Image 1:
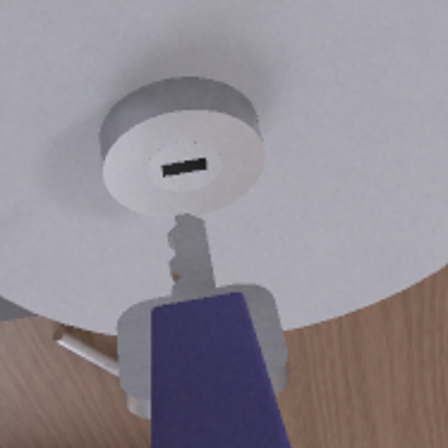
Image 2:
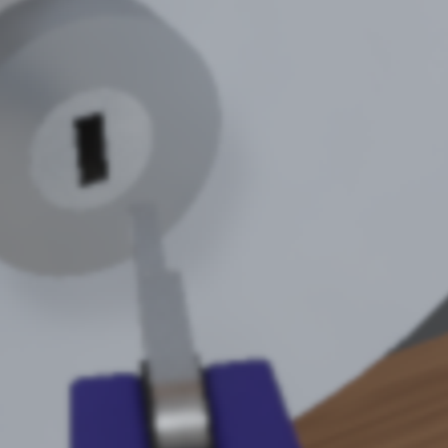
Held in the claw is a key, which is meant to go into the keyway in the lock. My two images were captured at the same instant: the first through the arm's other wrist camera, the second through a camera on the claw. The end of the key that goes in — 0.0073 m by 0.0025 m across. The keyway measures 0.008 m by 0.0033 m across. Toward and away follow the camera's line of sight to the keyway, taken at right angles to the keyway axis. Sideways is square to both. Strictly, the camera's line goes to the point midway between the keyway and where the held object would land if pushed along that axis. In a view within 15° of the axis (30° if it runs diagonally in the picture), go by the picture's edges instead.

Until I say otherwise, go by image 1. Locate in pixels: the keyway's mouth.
(184, 167)
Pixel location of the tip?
(182, 220)
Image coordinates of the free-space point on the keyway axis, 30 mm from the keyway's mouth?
(207, 307)
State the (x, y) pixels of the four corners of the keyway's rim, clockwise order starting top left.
(160, 165), (206, 157), (208, 168), (163, 176)
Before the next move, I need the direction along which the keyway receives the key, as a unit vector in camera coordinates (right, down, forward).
[-0.13, -0.77, 0.62]
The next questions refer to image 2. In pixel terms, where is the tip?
(142, 219)
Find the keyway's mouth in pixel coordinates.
(91, 149)
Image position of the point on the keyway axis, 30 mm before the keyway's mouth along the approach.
(230, 294)
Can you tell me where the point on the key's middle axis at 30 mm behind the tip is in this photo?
(170, 406)
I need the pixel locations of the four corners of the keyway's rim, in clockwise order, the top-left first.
(72, 118), (103, 109), (109, 179), (79, 188)
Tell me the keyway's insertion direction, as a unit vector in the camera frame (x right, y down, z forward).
[-0.43, -0.44, 0.78]
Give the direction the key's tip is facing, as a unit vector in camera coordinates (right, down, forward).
[-0.09, -0.51, 0.86]
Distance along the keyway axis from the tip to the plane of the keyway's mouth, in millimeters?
12 mm
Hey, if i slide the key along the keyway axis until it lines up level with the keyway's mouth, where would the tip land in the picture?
(91, 165)
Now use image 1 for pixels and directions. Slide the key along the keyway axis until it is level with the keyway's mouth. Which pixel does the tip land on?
(174, 168)
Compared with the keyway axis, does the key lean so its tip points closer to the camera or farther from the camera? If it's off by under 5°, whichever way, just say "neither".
Farther
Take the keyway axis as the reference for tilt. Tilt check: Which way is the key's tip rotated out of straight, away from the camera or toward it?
The tip is rotated 21° away from the camera.
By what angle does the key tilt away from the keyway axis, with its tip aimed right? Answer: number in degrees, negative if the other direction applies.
0
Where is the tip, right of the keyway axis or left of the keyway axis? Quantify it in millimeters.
Left, 2 mm
